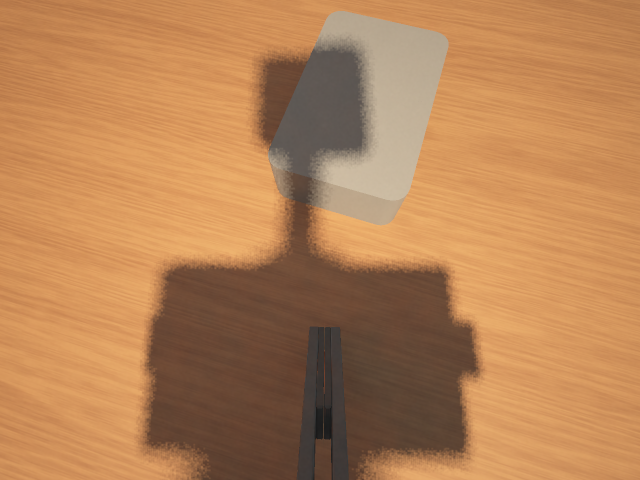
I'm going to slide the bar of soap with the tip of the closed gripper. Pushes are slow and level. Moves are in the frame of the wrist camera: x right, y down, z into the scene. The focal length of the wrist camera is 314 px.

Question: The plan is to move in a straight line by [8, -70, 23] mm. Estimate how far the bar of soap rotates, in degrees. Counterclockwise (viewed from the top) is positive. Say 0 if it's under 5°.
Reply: 0

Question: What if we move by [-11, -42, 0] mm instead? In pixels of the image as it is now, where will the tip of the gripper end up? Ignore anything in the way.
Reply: [296, 232]

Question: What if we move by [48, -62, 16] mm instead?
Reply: [434, 185]

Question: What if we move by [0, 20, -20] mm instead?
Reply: [325, 421]
